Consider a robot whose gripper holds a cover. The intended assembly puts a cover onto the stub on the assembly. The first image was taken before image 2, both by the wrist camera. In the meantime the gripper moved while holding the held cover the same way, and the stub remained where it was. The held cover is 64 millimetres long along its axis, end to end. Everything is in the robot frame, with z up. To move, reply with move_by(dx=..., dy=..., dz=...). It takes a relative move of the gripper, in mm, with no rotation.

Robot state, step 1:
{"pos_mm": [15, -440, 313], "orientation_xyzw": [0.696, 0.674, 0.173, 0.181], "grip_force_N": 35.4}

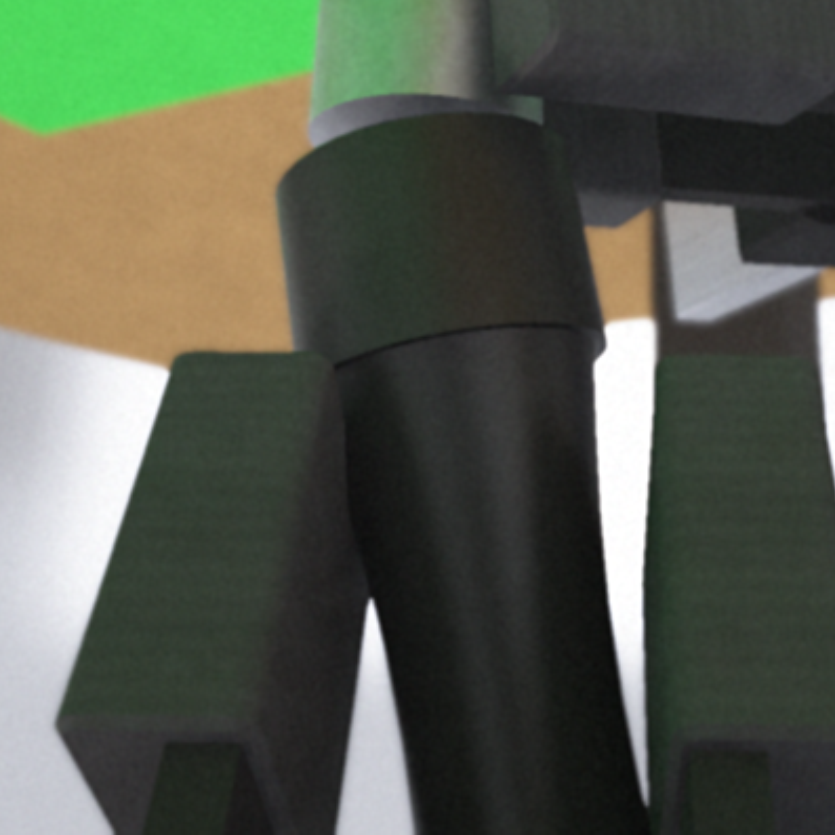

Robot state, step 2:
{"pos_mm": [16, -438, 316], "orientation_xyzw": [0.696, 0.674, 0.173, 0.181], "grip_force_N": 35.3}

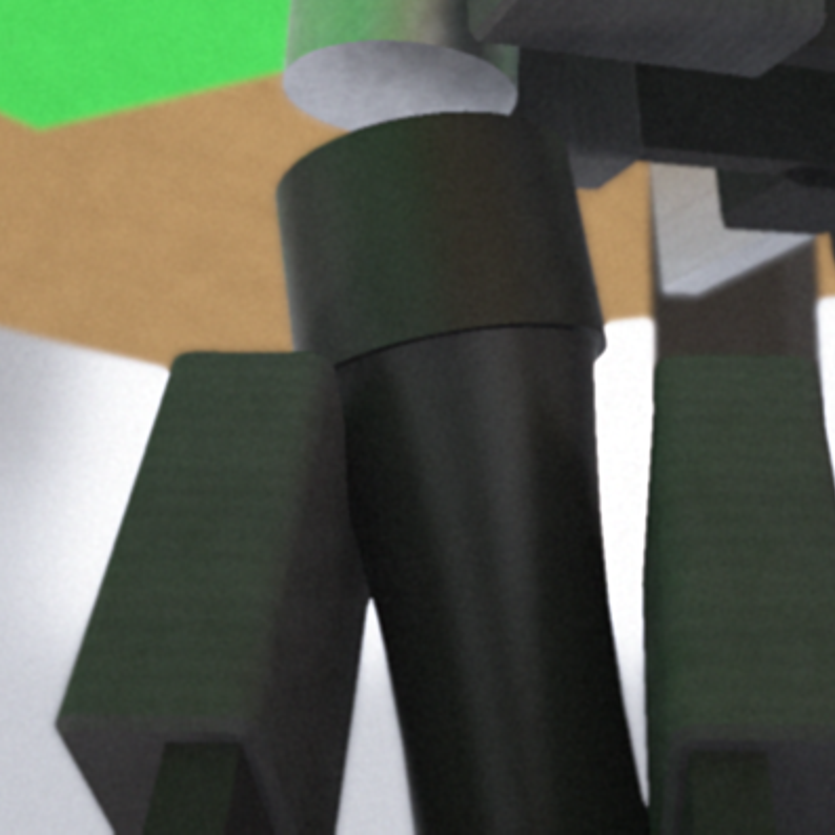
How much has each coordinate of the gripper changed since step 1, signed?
[1, 2, 3]
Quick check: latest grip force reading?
35.3 N
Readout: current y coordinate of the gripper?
-438
